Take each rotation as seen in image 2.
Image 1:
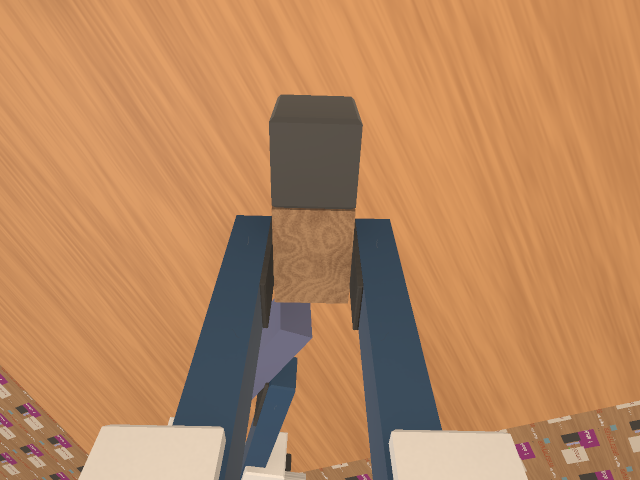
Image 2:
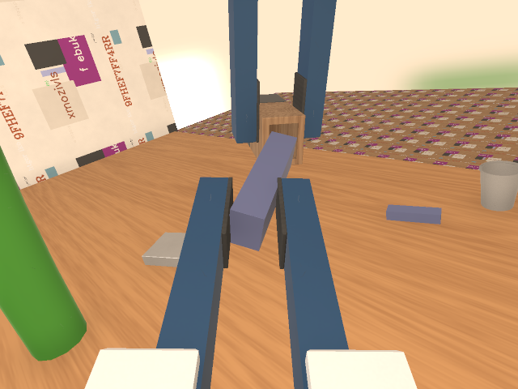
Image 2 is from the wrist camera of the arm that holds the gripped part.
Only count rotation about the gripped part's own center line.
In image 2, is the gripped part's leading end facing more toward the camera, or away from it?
Away

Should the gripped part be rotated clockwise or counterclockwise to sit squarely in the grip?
Counterclockwise

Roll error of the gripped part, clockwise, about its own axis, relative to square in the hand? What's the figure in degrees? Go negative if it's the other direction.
6
